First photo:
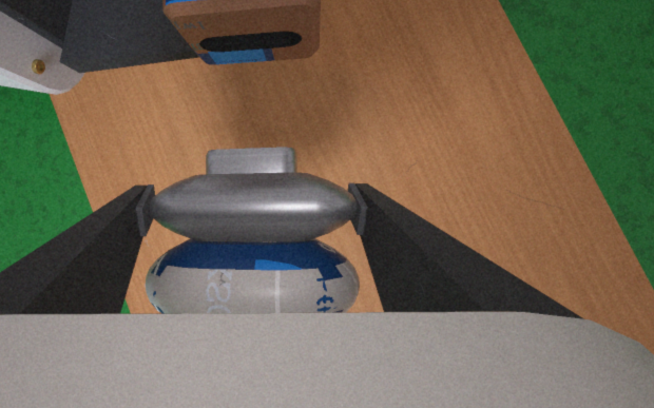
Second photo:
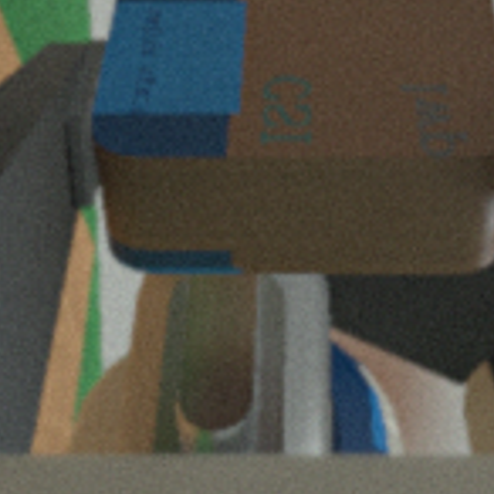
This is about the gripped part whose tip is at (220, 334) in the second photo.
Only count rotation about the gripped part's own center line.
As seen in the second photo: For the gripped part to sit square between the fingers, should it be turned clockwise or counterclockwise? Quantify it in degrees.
counterclockwise, 9 degrees
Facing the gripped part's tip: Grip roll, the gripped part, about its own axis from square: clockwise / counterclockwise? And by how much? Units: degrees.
clockwise, 9 degrees
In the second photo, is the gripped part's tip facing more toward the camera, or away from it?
toward
